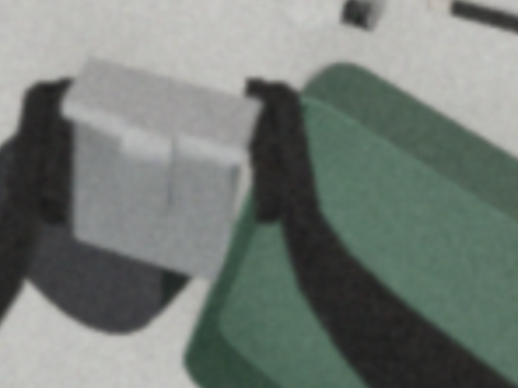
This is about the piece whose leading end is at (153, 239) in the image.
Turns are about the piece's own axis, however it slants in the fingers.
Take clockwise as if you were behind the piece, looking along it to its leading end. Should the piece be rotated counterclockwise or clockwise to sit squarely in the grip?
counterclockwise

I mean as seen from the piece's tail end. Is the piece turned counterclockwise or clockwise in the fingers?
clockwise

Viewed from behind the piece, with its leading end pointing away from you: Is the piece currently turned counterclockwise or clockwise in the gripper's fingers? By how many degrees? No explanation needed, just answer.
18 degrees clockwise

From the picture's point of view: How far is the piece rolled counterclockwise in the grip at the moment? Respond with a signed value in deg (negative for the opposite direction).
-18
